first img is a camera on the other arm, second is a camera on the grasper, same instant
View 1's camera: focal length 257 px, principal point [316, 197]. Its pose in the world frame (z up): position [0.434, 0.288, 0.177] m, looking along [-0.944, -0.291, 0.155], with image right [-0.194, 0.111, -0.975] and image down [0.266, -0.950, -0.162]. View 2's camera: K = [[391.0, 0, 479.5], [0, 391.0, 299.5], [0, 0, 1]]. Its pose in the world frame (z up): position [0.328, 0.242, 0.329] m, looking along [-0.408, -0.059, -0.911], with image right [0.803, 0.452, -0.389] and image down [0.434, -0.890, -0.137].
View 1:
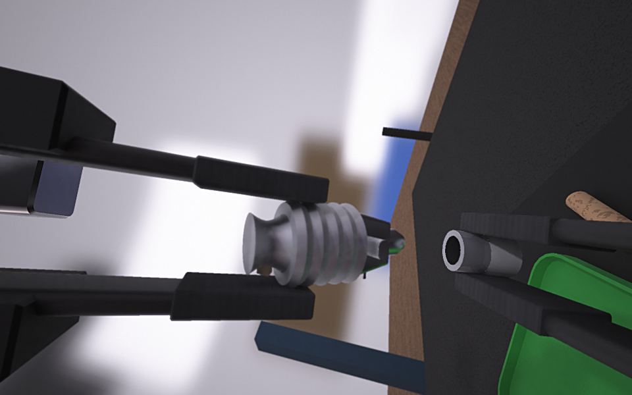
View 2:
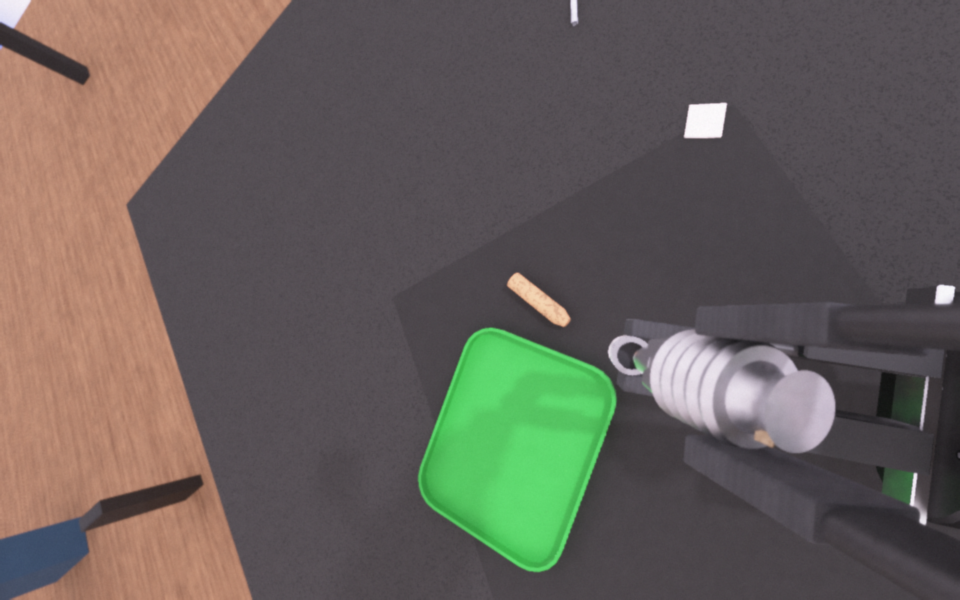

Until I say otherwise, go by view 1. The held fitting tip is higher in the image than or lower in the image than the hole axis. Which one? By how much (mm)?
Higher, 1 mm
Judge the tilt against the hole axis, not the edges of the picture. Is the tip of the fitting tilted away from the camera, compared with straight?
Yes
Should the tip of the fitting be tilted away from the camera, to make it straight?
No
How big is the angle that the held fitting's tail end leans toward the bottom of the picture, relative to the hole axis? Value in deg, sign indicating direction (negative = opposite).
+5
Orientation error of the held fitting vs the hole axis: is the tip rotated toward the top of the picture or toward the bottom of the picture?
Up
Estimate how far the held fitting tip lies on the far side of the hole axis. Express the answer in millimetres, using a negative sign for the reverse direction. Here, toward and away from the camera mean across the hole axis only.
-1
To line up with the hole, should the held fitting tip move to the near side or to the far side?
Far side
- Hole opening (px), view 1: [452, 250]
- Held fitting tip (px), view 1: [399, 241]
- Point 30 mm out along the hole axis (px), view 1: [385, 242]
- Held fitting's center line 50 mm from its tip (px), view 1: [293, 242]
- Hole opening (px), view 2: [631, 355]
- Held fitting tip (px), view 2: [641, 357]
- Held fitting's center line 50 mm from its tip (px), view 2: [745, 393]
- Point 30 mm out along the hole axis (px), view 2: [640, 361]
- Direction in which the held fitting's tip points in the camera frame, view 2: [-0.18, -0.05, 0.98]
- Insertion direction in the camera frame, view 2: [0.26, 0.06, 0.96]
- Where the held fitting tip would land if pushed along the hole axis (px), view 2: [634, 353]
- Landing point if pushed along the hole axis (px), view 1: [453, 248]
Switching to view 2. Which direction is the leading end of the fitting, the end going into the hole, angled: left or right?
left
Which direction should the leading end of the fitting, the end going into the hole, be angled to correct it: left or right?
right
